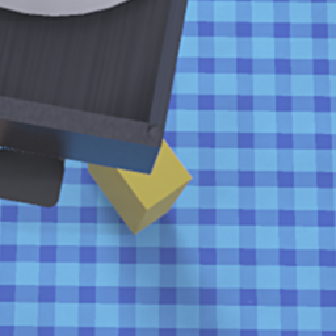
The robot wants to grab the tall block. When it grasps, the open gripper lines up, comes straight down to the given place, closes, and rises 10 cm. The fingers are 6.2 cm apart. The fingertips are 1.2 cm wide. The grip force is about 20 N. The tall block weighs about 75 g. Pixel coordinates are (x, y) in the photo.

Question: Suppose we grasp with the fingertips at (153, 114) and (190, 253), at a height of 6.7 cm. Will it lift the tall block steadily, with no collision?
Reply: No.
